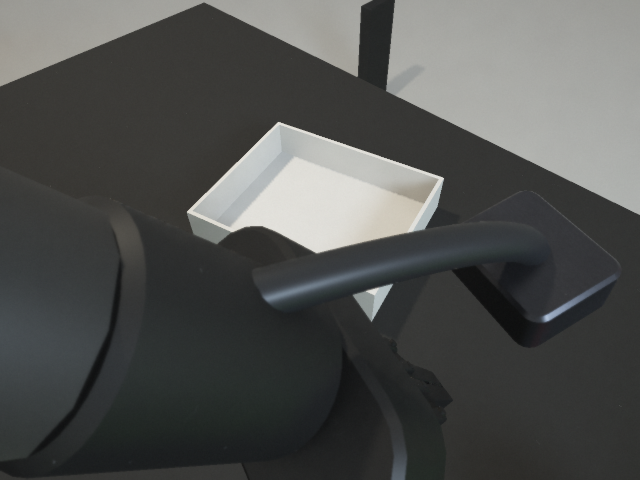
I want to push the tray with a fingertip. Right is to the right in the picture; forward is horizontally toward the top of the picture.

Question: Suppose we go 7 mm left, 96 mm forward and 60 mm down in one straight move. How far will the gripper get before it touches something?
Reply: All the way
